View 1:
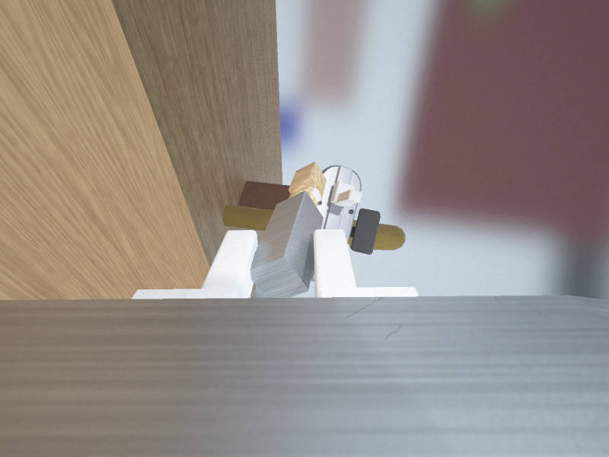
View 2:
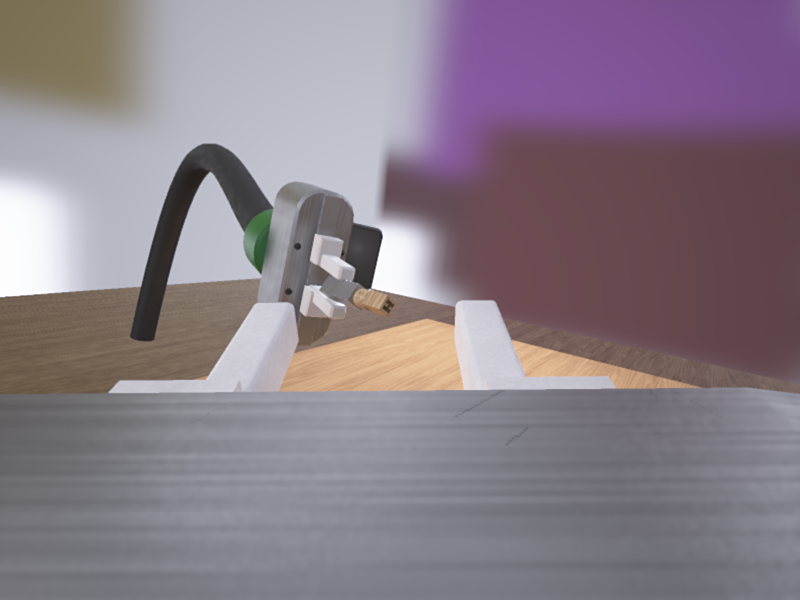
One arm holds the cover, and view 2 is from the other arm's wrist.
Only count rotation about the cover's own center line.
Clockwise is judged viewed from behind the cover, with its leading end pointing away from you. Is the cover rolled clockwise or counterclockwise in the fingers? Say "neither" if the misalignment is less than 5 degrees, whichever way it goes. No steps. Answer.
Counterclockwise

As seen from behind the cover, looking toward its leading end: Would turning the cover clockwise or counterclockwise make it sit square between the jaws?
Clockwise

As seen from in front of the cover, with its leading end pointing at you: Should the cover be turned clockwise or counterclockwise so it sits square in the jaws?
Counterclockwise

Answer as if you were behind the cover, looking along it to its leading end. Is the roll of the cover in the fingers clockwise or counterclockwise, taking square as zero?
Counterclockwise

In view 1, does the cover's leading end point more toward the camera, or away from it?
Away

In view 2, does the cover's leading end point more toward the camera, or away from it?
Toward
